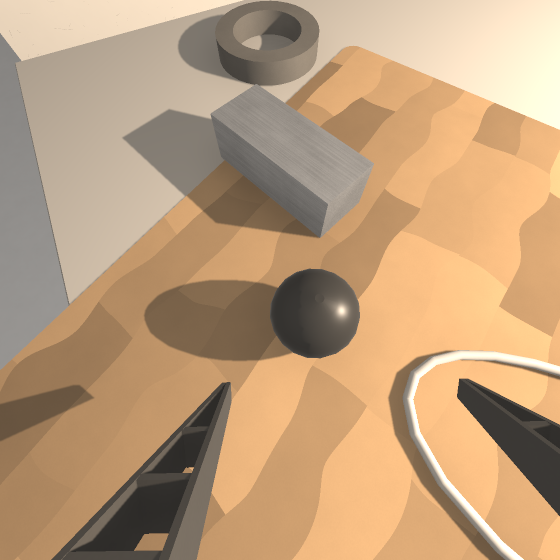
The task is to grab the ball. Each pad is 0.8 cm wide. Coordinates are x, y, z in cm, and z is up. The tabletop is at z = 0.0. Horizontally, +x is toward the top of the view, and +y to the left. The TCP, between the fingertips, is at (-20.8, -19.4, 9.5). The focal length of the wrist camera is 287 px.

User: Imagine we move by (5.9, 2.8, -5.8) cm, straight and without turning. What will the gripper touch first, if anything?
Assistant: The ball
